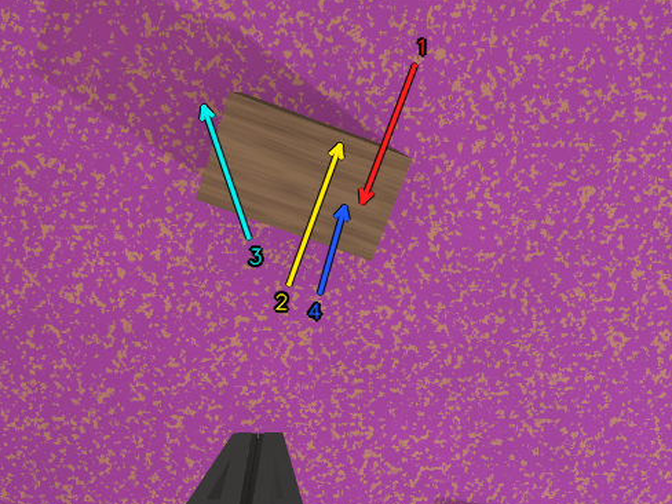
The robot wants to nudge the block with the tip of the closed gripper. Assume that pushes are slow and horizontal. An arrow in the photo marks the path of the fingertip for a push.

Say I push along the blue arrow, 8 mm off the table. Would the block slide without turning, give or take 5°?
No.
